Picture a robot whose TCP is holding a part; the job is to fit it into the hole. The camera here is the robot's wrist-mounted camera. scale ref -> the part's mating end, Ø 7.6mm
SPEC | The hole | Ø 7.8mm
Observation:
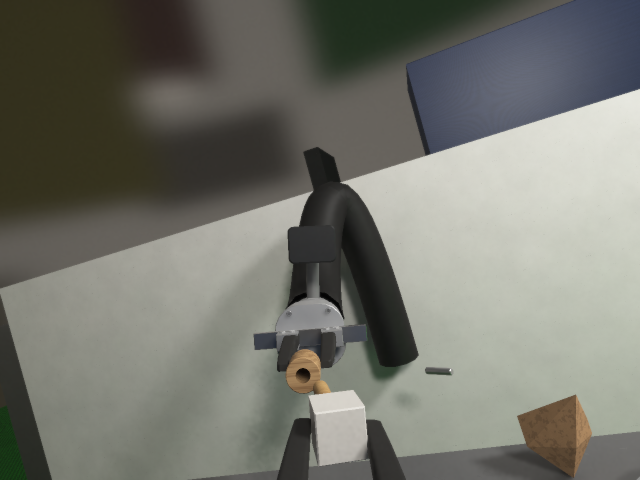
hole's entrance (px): [303, 375]
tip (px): [320, 388]
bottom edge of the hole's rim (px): [303, 383]
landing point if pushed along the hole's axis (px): [320, 382]
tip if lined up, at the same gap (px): [301, 381]

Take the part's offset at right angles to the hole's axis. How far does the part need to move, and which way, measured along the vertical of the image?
3.3 mm toward the top

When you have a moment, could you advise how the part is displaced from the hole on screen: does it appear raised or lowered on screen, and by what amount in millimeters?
Lowered, 3.3 mm

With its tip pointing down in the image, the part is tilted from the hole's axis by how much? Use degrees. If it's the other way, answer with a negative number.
-1

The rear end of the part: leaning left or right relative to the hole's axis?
right
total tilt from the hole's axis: 8°
